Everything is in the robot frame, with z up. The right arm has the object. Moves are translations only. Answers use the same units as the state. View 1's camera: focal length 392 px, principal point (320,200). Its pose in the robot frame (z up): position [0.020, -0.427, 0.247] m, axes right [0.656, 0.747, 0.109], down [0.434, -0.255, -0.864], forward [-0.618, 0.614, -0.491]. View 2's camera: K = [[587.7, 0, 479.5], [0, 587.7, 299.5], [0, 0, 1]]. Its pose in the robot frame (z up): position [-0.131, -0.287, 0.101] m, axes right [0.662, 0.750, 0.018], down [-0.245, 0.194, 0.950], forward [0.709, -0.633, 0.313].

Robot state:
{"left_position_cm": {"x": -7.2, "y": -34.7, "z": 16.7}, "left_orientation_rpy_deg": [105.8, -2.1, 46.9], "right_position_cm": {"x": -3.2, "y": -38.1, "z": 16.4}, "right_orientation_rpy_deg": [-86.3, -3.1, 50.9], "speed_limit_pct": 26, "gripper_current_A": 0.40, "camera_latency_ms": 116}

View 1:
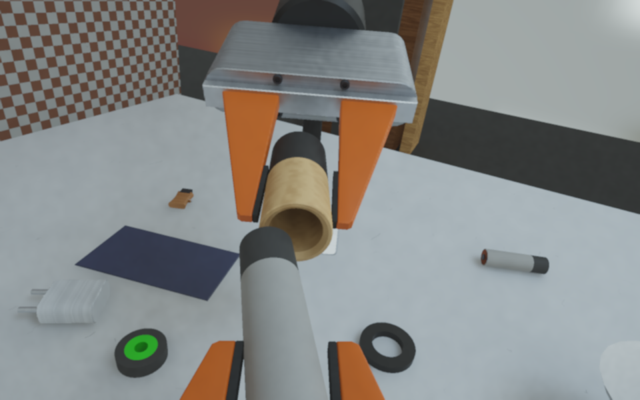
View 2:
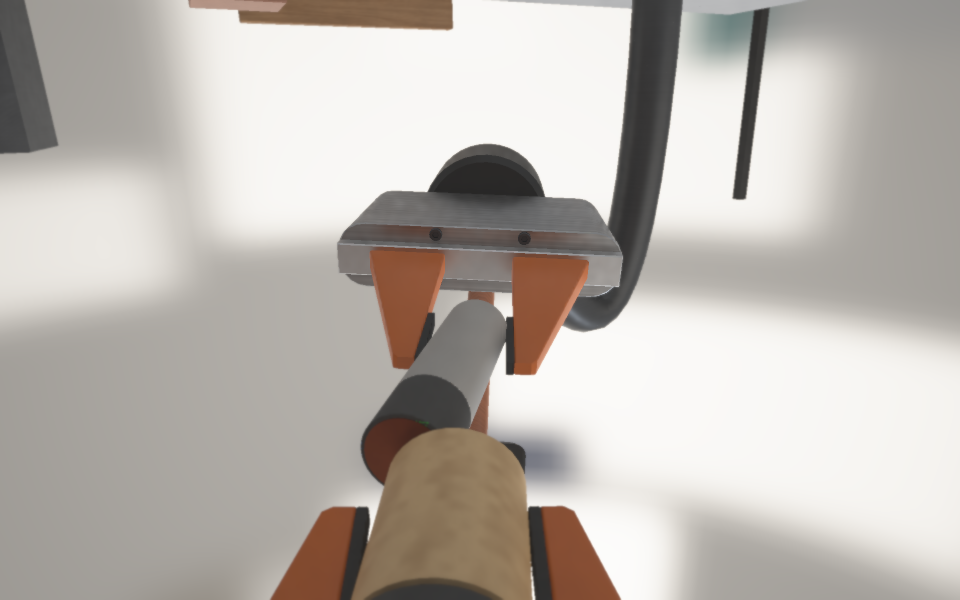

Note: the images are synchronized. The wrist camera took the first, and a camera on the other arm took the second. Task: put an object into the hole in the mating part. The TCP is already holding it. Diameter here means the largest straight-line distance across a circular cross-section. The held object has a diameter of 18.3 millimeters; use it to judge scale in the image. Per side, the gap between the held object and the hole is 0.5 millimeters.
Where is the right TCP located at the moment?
{"x": -3.2, "y": -38.1, "z": 16.4}
